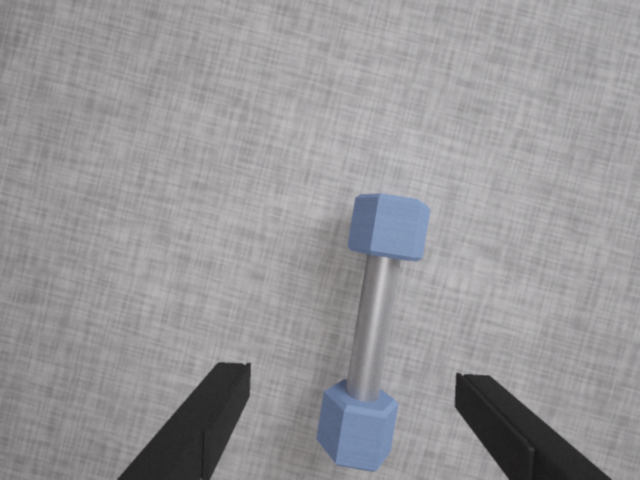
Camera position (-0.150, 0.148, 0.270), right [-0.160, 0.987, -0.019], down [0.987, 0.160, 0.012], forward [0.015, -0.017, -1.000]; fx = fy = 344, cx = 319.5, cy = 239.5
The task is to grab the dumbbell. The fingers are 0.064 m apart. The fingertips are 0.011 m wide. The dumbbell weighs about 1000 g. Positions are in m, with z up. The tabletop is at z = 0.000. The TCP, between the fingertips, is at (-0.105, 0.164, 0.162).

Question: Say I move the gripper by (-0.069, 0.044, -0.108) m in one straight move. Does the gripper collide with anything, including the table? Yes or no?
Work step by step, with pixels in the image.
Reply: Path of the gripper's tip: (352, 384) to (426, 212)
Height above the table: 0.162 m to 0.054 m
Nothing is in the way.
Answer: No

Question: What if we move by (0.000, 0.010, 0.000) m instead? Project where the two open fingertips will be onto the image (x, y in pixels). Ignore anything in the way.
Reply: (281, 384) and (486, 394)

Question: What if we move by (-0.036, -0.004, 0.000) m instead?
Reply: (255, 265) and (460, 274)

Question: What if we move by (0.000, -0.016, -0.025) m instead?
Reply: (224, 345) and (388, 353)

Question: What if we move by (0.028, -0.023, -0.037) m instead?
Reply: (206, 400) and (357, 407)

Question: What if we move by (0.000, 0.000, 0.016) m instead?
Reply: (238, 403) and (476, 415)

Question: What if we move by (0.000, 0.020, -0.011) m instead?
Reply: (313, 376) and (500, 385)

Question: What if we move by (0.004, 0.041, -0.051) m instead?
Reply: (360, 355) and (499, 362)

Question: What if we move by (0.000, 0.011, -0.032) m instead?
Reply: (294, 351) and (451, 358)
